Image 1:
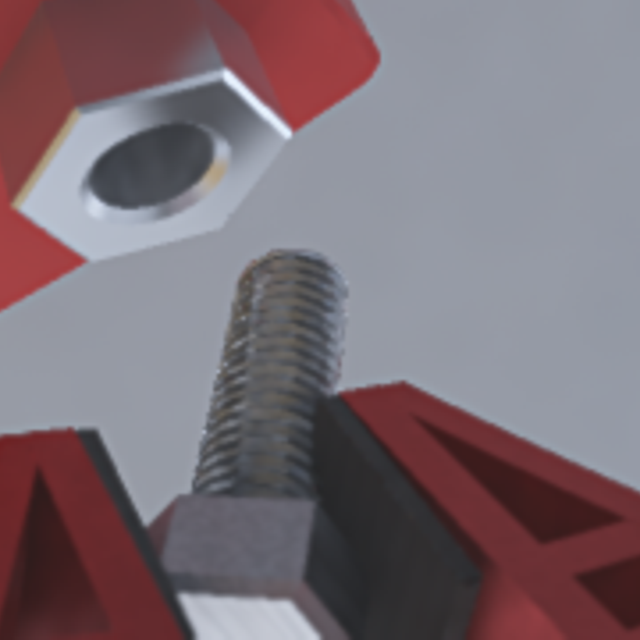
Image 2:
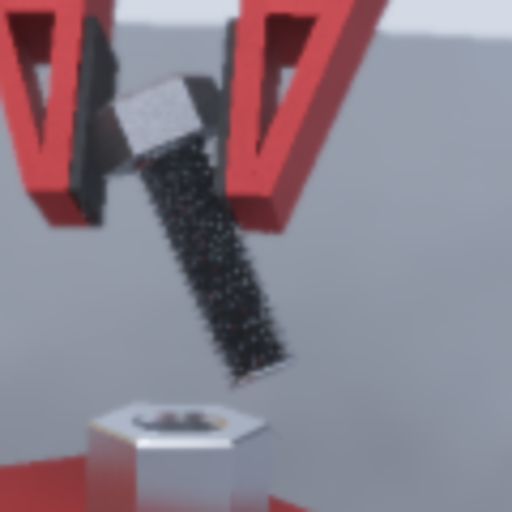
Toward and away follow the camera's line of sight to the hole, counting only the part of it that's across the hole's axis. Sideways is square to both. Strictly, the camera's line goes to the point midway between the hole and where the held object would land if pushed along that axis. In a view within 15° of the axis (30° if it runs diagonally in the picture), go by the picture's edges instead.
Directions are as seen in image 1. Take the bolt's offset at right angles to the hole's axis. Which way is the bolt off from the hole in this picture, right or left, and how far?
Right, 5.8 mm
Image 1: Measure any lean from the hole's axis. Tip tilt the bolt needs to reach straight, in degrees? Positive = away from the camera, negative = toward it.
-22°
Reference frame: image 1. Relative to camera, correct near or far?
Near
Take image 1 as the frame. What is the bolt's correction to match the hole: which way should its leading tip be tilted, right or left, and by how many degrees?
Left, 19 degrees
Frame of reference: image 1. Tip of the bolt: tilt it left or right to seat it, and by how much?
Left by 19°
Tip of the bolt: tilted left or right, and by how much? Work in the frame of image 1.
Right by 19°
